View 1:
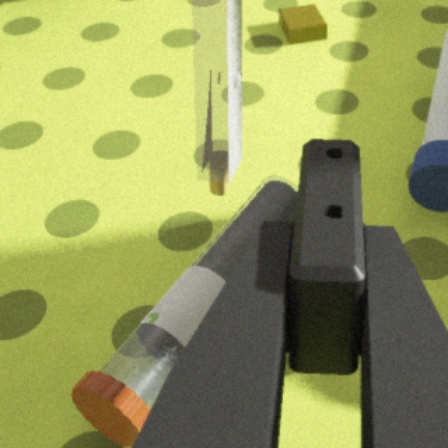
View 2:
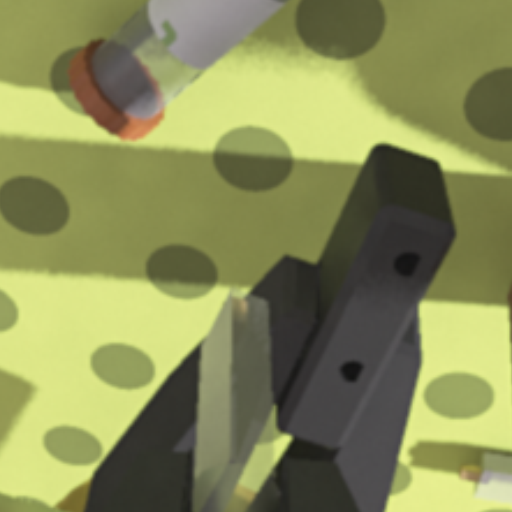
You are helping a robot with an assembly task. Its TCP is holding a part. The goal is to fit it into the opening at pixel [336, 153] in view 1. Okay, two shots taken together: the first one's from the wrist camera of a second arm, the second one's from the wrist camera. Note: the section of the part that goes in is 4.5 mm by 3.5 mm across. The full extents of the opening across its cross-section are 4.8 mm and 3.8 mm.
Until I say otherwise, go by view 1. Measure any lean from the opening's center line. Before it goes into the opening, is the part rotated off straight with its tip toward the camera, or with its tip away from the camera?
It's rotated with its tip toward the camera.
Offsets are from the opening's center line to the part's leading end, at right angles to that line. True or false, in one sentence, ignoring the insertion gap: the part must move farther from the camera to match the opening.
True, it must move farther from the camera.
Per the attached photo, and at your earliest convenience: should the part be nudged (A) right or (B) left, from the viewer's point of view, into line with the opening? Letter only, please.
A
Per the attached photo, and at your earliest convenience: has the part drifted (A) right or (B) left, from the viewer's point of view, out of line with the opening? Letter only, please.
B
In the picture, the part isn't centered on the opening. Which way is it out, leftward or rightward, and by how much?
Leftward, 24.7 mm
